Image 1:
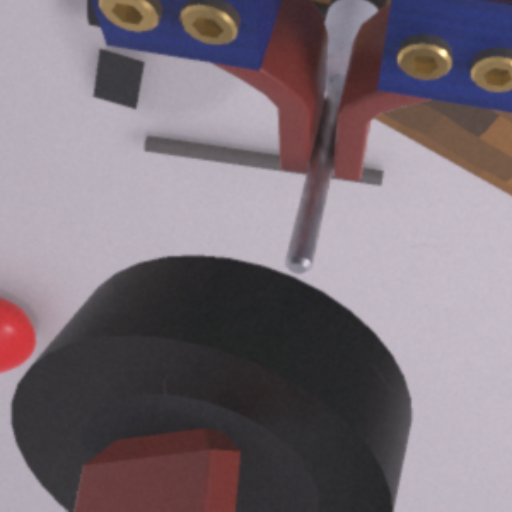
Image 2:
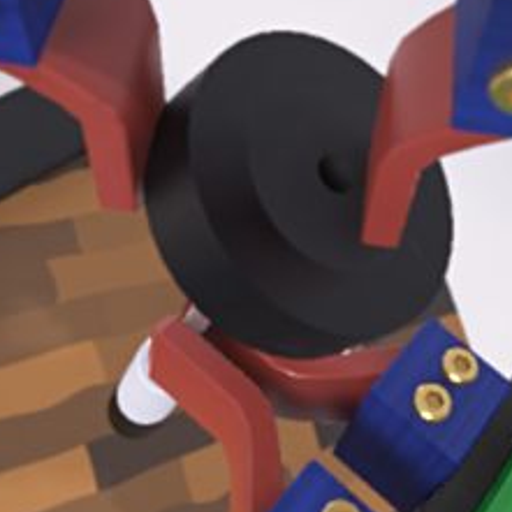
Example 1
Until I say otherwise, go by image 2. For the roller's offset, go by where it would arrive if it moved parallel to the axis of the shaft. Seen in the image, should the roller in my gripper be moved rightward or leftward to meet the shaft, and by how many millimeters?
Leftward, 1.9 mm

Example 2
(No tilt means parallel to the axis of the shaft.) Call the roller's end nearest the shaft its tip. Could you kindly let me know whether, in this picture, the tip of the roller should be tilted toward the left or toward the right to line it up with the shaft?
The tip should be tilted toward the right.

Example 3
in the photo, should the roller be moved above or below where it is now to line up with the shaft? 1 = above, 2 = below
2

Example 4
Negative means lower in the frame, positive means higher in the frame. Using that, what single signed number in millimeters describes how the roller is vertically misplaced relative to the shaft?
+2.1 mm

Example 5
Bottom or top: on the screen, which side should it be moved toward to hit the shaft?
bottom
